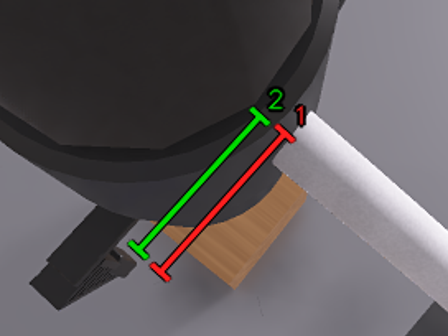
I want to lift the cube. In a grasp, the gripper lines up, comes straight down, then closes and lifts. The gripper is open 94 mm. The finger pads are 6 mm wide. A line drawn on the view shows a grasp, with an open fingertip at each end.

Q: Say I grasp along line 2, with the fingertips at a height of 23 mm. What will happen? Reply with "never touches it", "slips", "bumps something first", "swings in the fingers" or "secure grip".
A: secure grip
